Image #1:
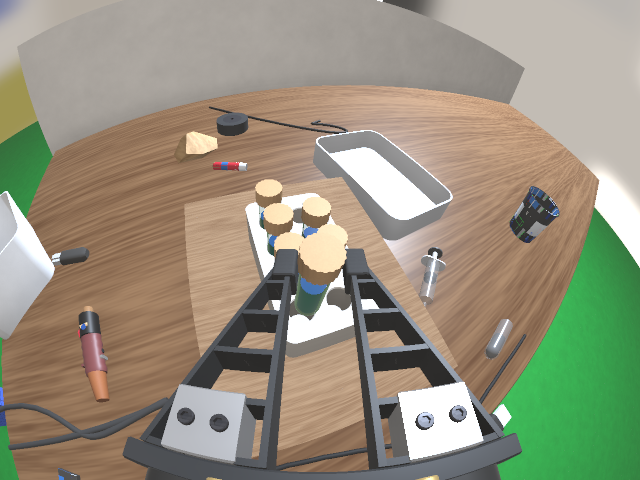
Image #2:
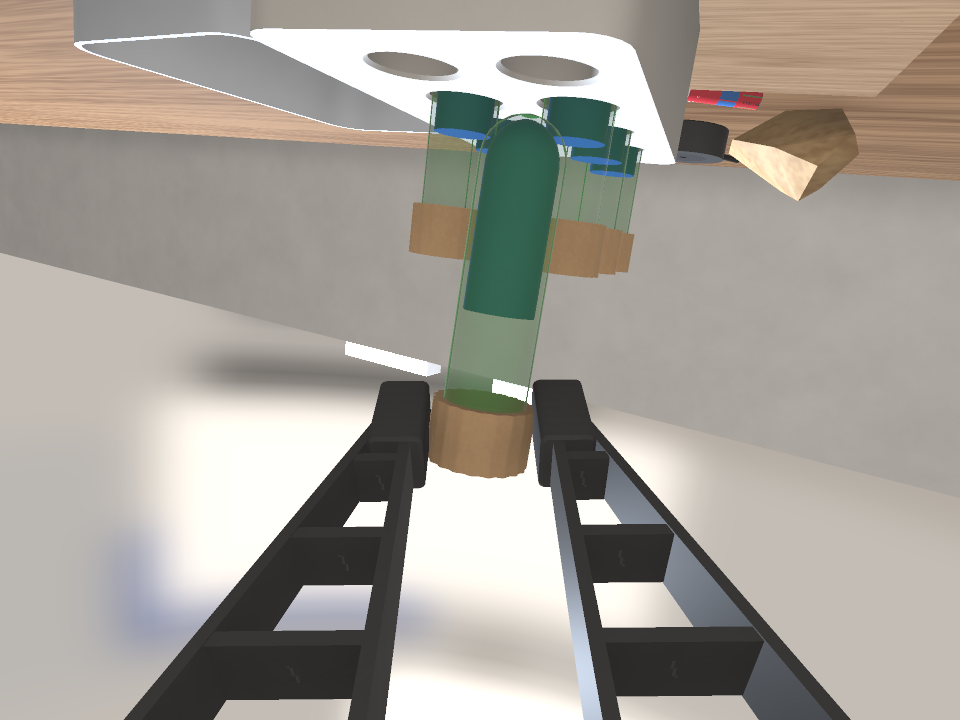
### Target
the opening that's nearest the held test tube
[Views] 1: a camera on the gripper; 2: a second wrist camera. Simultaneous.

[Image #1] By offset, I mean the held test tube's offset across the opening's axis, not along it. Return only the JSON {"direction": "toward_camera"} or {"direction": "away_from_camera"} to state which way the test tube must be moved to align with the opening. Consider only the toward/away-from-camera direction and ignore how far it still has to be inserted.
{"direction": "away_from_camera"}
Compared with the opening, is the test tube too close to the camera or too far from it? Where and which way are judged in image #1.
Too close
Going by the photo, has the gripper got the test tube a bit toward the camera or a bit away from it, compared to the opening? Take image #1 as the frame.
A bit toward the camera, 0.7 mm.
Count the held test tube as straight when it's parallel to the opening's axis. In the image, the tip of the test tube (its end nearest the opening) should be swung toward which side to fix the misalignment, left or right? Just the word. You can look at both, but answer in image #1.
right
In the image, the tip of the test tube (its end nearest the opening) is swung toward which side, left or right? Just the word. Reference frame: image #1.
left
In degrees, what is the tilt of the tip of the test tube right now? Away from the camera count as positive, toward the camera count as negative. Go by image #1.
+3°
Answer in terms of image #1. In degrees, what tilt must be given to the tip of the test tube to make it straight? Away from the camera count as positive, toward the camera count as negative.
-3°
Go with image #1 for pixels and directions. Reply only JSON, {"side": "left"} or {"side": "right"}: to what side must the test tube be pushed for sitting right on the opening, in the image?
{"side": "left"}
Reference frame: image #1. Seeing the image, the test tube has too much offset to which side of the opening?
The right
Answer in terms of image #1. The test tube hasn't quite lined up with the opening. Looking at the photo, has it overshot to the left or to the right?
It has overshot to the right.
